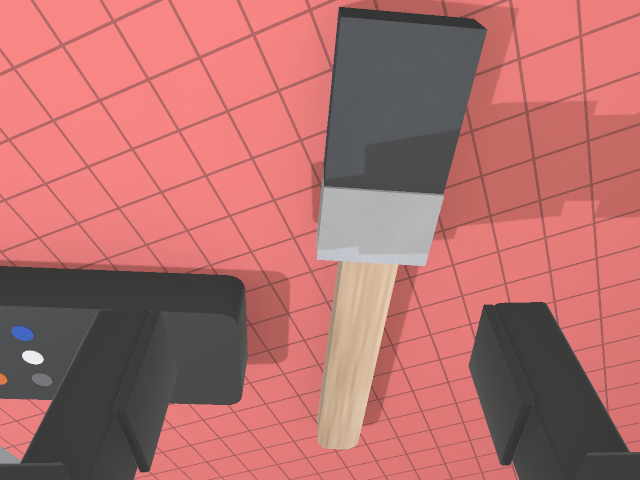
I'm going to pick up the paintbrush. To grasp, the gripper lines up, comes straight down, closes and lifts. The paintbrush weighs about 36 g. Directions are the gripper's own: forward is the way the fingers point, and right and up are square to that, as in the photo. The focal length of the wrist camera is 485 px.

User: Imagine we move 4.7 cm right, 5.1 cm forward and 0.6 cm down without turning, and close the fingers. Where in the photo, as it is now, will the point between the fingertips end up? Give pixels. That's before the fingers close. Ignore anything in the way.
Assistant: (466, 232)

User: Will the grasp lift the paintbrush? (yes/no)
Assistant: no

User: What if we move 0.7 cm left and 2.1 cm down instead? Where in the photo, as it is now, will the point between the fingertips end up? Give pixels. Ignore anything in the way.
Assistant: (297, 394)

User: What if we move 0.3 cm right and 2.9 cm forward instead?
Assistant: (333, 262)
